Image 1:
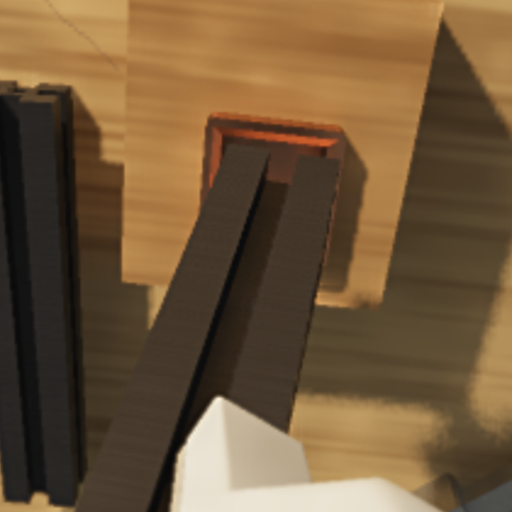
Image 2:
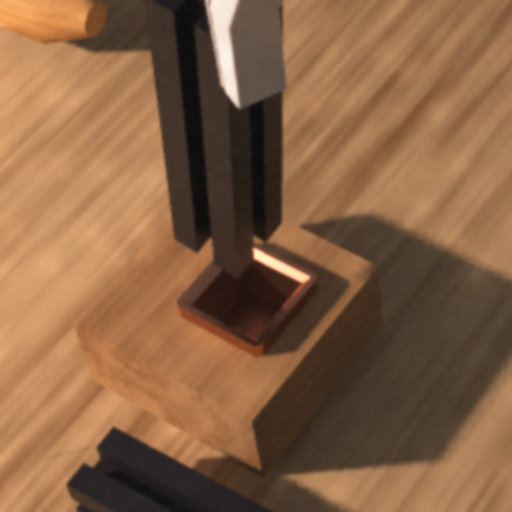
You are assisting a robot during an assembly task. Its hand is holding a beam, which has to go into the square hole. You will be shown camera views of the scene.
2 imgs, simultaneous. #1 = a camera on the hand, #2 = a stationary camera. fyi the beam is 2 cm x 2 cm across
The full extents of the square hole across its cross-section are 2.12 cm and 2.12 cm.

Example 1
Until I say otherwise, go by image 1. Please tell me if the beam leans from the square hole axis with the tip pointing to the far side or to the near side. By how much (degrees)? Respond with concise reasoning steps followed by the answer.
If it were straight, the beam would be seen about 16° from end-on
It's seen about 27° from end-on
Its back end leans 27 - 16 = 11° to the far side, so its tip points to the near side
Final answer: near side, 11 deg
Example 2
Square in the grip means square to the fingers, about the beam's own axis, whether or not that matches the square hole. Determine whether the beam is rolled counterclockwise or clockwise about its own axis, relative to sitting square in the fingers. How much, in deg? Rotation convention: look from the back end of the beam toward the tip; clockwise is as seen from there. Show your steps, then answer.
Across its tip, its midline runs from [224, 197] to [332, 213]
Square in the fingers, that would run from [232, 174] to [322, 235]
So it's rolled about 26° counterclockwise
Final answer: counterclockwise, 26 deg
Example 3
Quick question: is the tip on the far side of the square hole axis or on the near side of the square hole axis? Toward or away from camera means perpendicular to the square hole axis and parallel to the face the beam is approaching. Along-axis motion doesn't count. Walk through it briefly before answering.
Image 1: tip at [278, 205], square hole at [268, 197]
Image 2: tip at [228, 230], square hole at [246, 289]
Let g be the gap along the axis, d the offset away from image 1's camera, and s the offset to the right in image 1
s ≈ 2.1 mm
In image 1 it looks 1.2 mm out along the axis: 0.27 g + 0.96 d - 0.02 s = 1.2
In image 2 it looks 15.8 mm out along the axis: 0.61 g - 0.53 d + 0.59 s = 15.8
Solving: g = 20.1 mm, d = -4.4 mm
Final answer: near side
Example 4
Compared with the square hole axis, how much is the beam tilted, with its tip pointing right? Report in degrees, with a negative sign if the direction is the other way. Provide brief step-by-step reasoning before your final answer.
Tip at [278, 205]
50 mm back along its center line: [230, 366]
If it were straight, that would be at [271, 312]
The difference has a component of 38.0 px left
At about 7.03 px/mm, that's 38.0 / 7.03 = 5.4 mm
Its back end leans asin(5.4 / 50) = 6° that way, so its tip points right
Final answer: 6
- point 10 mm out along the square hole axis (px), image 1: [266, 212]
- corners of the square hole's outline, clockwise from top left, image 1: [221, 136], [327, 148], [311, 254], [212, 242]
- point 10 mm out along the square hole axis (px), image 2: [242, 266]
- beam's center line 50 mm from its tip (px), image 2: [222, 128]
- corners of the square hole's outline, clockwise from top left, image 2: [238, 246], [301, 278], [255, 333], [191, 300]
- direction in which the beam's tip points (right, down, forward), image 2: [-0.05, 0.47, 0.88]
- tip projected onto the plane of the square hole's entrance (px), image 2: [237, 277]
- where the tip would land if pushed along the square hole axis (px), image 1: [279, 176]
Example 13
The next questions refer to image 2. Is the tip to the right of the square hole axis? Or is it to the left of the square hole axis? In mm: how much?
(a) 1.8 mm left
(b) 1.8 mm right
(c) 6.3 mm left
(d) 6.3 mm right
a
